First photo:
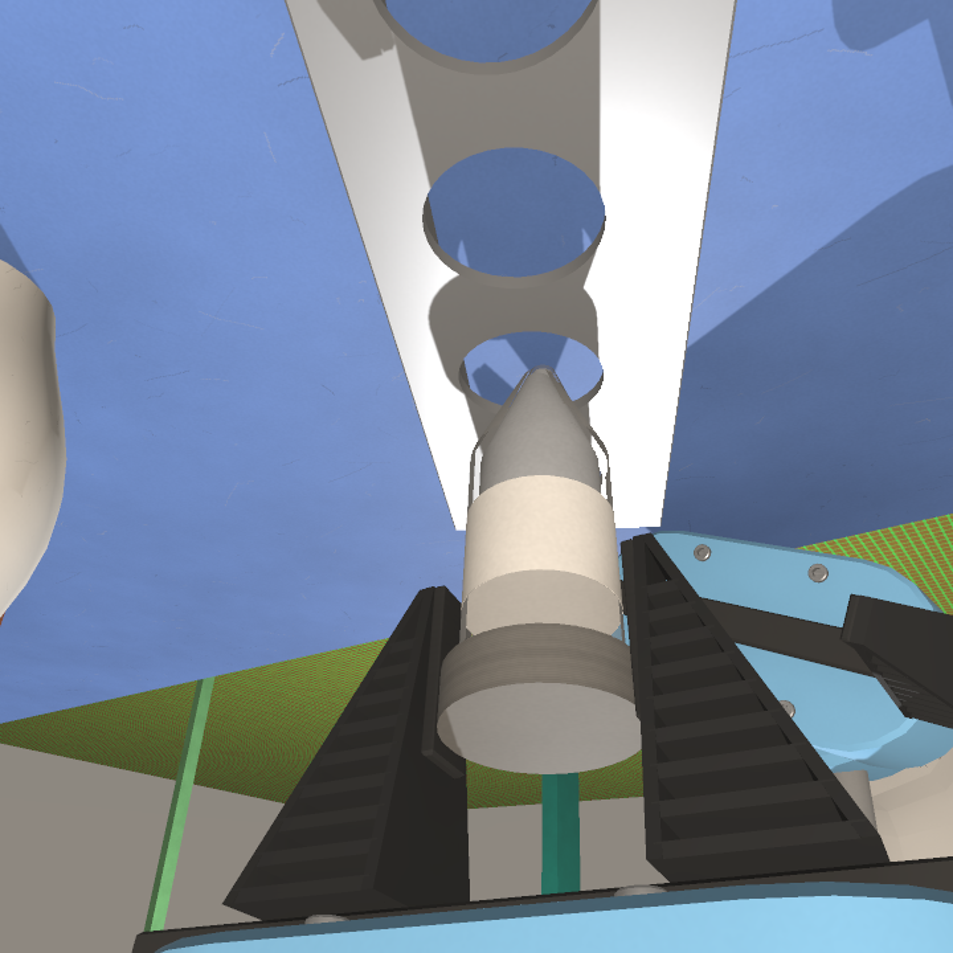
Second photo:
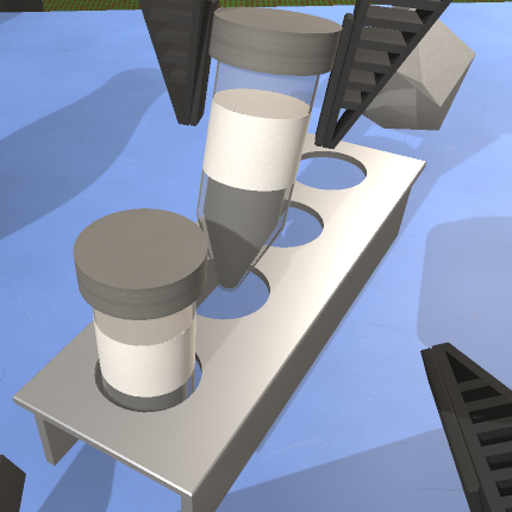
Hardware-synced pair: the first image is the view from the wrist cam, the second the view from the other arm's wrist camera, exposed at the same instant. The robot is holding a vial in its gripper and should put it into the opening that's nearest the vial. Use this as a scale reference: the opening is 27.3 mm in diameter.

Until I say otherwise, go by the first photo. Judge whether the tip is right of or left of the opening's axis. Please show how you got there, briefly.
Tip at (538, 379), opening at (530, 378)
Gap along the axis ≈ 0.7 mm
Pushed straight in, it lands at (538, 376)
Its miss has a component of 7.3 px right
Scale that way ≈ 5.34 px/mm
Offset = 7.3 / 5.34 = 1.4 mm
Answer: Right
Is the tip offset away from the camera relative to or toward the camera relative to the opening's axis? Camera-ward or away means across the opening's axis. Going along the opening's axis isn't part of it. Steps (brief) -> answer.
The first photo: tip at (538, 379), opening at (530, 378)
The second photo: tip at (227, 286), opening at (222, 287)
Let g be the gap along the axis, d the offset away from the first photo's camera, and s the offset to the right in the first photo
s ≈ 1.4 mm
In the first photo it looks 0.2 mm out along the axis: 0.8 g + 0.6 d = 0.2
In the second photo it looks 0.4 mm out along the axis: 0.77 g - 0.55 d - 0.33 s = 0.4
Solving: g = 0.7 mm, d = -0.6 mm
Answer: Toward
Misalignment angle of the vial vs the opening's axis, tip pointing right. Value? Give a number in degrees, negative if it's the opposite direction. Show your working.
Tip at (538, 379)
50 mm back along its center line: (541, 609)
If it were straight, that would be at (536, 636)
The difference has a component of 4.7 px right
At about 6.6 px/mm, that's 4.7 / 6.6 = 0.7 mm
Its tail end leans asin(0.7 / 50) = 1° that way, so its tip points left
Answer: -1
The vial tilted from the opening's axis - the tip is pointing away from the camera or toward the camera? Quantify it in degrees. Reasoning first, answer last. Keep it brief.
If it were straight, the vial would be seen about 53° from end-on
It's seen about 42° from end-on
Its tail end leans 53 - 42 = 11° toward the camera, so its tip points away from the camera
Answer: Away, 11 degrees
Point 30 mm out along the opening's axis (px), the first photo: (528, 520)
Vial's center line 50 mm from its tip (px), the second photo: (261, 107)
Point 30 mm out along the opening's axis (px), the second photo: (226, 196)
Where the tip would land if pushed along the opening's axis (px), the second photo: (227, 287)
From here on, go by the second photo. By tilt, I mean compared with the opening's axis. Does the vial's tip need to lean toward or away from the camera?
It needs to lean away from the camera.
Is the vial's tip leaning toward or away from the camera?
It's leaning toward the camera.
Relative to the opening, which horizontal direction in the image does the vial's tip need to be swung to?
Right
